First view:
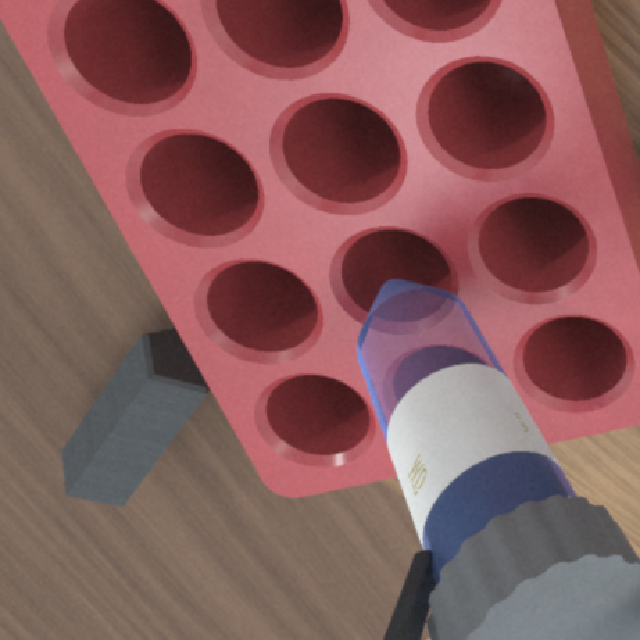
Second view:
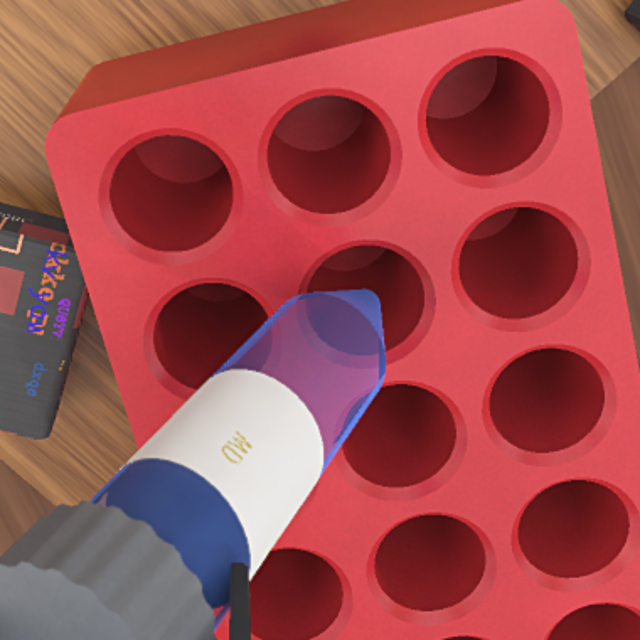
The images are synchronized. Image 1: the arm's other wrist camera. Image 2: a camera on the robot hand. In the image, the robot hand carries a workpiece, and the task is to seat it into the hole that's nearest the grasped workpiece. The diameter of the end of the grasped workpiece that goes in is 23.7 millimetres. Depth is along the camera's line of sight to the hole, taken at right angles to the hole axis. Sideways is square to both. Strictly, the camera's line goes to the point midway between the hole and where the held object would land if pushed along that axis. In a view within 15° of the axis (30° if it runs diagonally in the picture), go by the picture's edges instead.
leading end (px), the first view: (393,290)
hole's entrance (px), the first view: (394,281)
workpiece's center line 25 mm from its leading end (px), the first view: (420,348)
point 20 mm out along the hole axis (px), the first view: (368,335)
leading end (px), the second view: (366,302)
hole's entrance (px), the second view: (366,305)
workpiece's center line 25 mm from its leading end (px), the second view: (318,361)
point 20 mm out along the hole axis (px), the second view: (378,352)
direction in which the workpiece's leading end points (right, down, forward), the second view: [0.43, -0.24, 0.87]
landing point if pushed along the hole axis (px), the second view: (365,299)
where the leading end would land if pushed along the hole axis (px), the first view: (395,286)

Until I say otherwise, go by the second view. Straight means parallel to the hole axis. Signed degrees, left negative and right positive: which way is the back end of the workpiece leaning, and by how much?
-27°

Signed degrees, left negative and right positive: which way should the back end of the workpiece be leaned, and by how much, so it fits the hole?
+27°

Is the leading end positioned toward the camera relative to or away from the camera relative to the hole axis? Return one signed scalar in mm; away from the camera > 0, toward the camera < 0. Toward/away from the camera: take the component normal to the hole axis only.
-1

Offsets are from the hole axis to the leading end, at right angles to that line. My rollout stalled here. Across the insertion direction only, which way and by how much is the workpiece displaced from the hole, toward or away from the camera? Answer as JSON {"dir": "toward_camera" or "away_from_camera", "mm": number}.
{"dir": "toward_camera", "mm": 1}
